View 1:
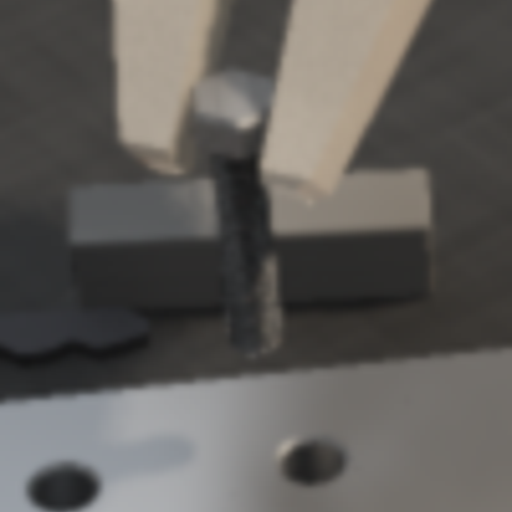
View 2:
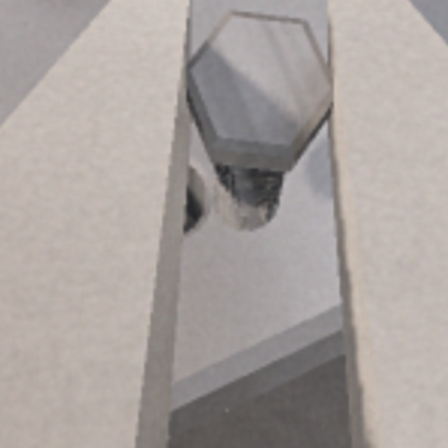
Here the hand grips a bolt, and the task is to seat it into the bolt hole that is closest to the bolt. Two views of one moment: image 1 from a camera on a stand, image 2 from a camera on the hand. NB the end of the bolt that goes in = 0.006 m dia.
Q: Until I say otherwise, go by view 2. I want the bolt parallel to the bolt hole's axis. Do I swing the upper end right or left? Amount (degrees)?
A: right, 1°

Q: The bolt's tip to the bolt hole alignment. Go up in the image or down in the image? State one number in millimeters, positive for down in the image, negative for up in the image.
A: -3

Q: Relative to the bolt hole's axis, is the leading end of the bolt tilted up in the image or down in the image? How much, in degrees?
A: up, 1°

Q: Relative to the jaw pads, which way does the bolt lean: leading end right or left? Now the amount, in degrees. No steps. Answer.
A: left, 2°
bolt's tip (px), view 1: (253, 339)
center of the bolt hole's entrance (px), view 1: (312, 459)
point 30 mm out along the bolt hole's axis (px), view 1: (292, 256)
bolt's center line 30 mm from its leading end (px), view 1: (236, 123)
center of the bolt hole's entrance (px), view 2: (168, 196)
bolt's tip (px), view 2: (245, 196)
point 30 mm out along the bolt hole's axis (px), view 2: (167, 97)
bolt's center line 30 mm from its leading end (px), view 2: (258, 95)
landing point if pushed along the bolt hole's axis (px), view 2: (239, 234)
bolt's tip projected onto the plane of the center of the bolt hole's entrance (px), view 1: (263, 429)
